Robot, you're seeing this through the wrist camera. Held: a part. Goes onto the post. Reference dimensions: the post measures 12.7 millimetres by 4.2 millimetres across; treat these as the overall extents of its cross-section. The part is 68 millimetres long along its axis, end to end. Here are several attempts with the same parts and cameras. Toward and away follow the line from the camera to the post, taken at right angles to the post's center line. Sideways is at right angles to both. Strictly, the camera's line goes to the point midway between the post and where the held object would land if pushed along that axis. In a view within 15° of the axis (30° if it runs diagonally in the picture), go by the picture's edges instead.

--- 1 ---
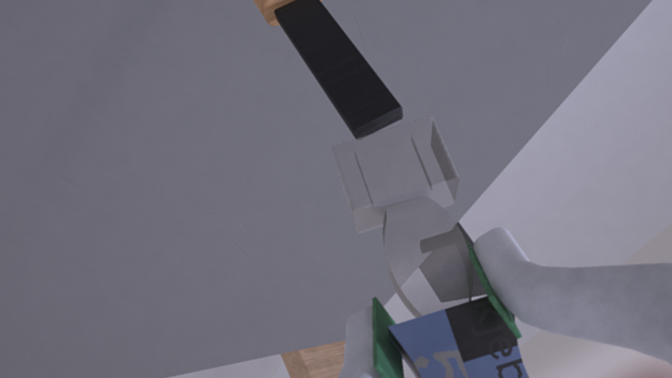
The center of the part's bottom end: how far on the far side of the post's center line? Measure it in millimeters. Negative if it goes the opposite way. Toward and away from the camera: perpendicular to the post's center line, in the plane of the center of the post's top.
-2.0

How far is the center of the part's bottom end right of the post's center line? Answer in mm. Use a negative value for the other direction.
-2.2

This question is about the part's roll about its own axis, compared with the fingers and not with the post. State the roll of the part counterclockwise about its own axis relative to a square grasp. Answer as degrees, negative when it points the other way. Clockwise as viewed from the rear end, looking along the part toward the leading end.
-19

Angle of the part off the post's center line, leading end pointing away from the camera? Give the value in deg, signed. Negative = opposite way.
-5

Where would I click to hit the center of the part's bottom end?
(383, 146)

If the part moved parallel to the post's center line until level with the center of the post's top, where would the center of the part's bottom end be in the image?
(370, 127)

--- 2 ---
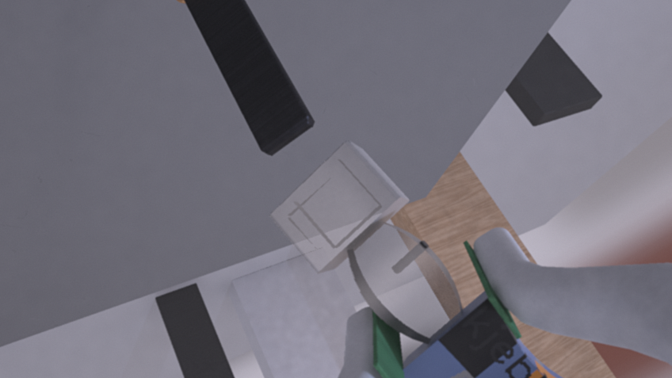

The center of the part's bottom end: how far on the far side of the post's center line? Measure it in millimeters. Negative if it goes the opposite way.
4.3

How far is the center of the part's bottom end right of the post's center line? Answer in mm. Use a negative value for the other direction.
0.9

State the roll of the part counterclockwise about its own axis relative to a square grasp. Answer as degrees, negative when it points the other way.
-1

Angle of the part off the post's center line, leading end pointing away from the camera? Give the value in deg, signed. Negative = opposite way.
-9

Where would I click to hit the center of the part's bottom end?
(317, 180)

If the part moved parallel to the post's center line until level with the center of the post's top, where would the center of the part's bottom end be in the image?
(298, 146)

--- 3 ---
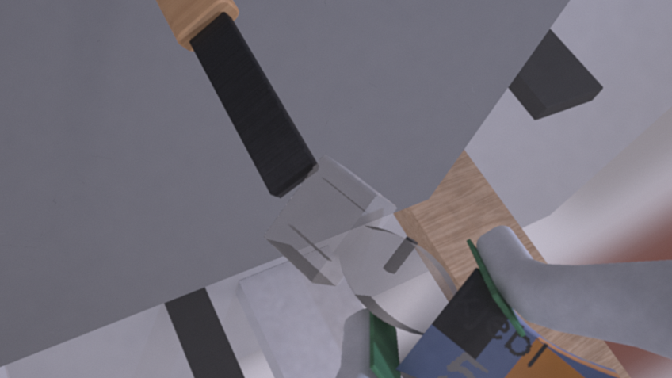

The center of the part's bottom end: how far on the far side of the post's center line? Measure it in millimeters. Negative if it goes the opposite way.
0.0

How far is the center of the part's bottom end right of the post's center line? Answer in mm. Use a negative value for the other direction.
0.0

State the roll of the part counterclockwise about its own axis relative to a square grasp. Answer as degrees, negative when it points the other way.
2

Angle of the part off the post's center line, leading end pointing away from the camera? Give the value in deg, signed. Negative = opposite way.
7

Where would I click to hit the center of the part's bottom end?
(306, 201)

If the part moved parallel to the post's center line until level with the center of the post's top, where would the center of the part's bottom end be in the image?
(296, 183)

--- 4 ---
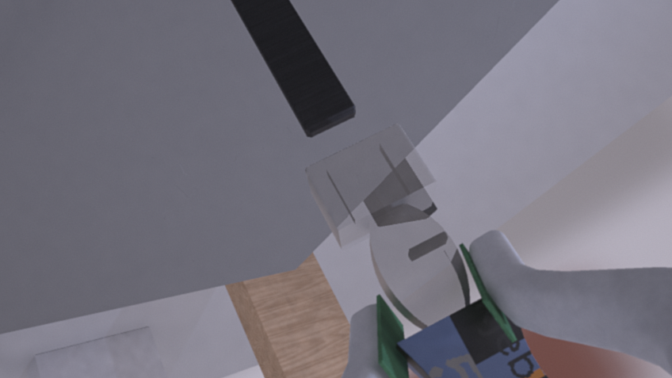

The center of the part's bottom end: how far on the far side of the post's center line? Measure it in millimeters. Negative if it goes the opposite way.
0.1

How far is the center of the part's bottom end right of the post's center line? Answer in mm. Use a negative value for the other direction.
0.0

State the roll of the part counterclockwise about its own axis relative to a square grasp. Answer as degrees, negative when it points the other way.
-21

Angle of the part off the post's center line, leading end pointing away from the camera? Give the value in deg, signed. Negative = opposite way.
0

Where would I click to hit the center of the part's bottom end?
(353, 159)

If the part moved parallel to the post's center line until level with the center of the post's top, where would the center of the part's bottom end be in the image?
(333, 124)

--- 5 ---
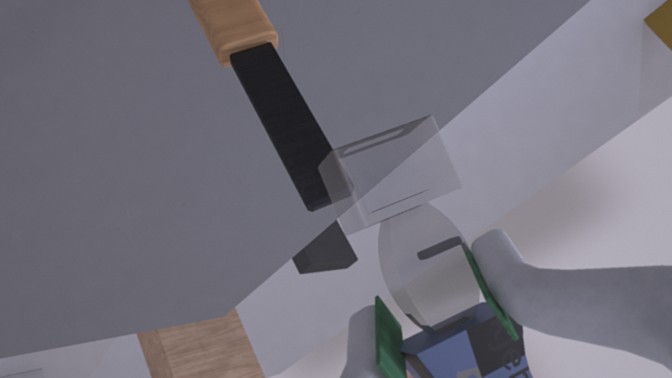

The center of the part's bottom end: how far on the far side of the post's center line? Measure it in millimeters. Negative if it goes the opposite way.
-23.6

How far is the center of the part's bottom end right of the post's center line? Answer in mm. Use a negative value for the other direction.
14.6

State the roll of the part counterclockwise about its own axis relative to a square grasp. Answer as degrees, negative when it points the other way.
-30

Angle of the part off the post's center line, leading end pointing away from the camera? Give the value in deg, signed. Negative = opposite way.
-16

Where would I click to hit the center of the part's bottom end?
(373, 141)

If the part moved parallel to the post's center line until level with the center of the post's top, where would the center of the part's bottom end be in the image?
(368, 132)

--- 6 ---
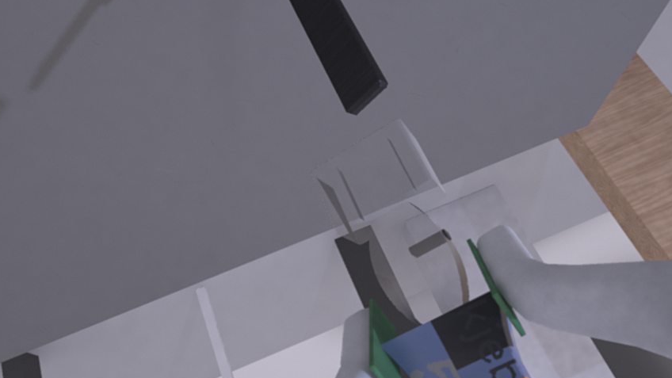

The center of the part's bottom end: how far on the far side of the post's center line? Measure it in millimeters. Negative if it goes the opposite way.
-11.4

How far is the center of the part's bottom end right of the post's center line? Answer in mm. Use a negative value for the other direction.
-6.9

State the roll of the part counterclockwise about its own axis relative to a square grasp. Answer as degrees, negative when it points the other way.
0

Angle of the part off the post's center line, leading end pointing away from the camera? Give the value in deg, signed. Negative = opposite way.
-1

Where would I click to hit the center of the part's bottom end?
(364, 155)

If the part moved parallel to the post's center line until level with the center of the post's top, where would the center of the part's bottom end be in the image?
(332, 91)

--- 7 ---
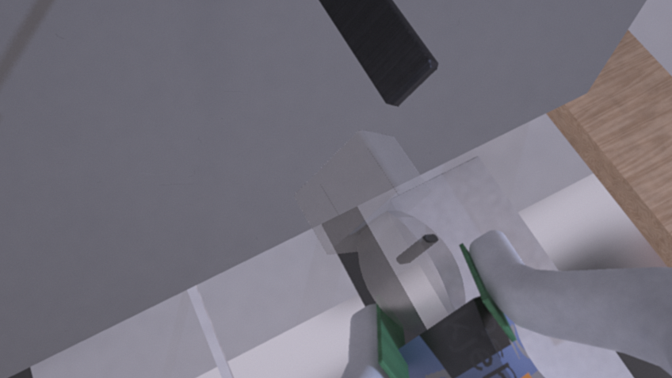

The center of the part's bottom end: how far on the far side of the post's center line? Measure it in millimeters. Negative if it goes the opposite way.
9.7

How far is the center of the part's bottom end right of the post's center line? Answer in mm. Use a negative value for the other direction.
-21.3

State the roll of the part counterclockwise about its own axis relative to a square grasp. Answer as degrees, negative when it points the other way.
17

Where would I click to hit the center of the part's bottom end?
(343, 165)

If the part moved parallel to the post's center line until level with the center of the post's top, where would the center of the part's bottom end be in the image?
(339, 159)

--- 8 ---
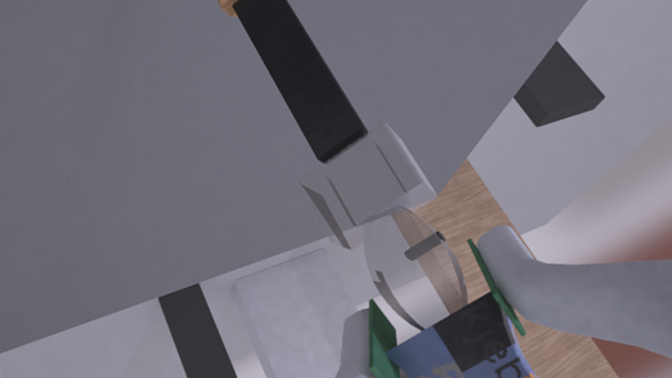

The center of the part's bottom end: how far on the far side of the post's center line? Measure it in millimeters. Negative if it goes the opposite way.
0.0

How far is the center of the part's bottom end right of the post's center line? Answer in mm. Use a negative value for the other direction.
0.0

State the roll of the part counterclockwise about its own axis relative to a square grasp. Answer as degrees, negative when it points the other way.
0

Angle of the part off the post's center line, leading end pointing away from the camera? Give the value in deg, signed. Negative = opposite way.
0

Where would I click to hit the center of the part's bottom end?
(351, 160)

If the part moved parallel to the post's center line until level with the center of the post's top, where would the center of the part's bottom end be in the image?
(345, 149)
